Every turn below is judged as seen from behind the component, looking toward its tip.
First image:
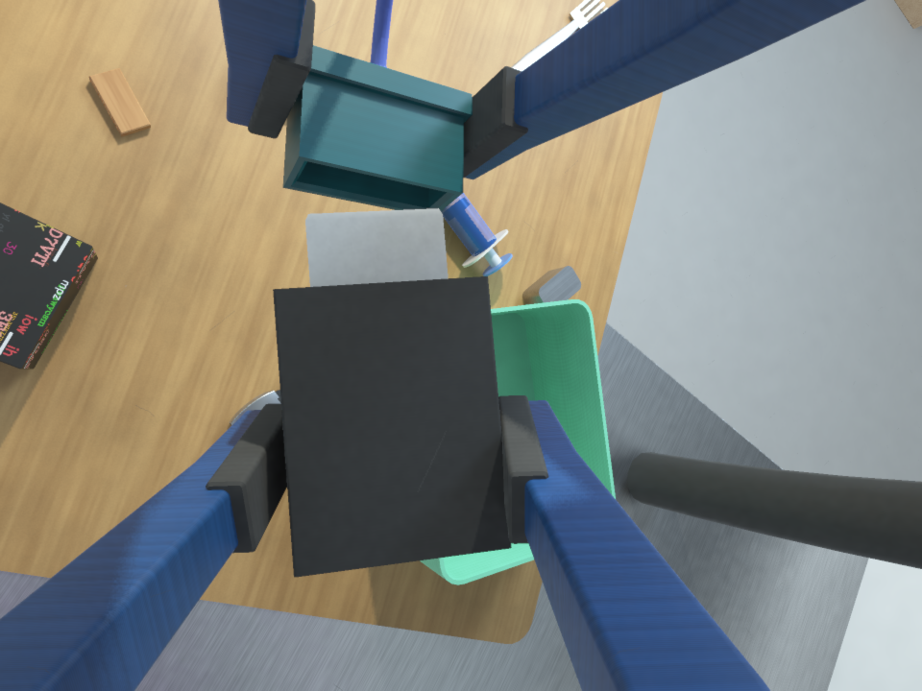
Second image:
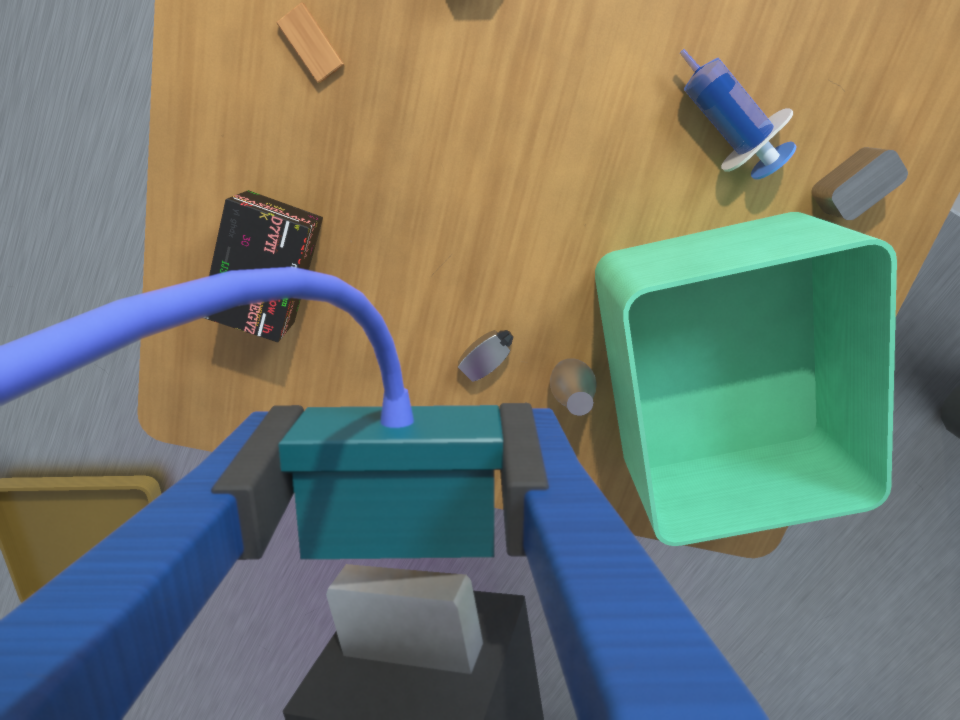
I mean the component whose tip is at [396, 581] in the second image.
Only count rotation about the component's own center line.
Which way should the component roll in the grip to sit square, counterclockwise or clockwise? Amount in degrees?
Counterclockwise, 9°
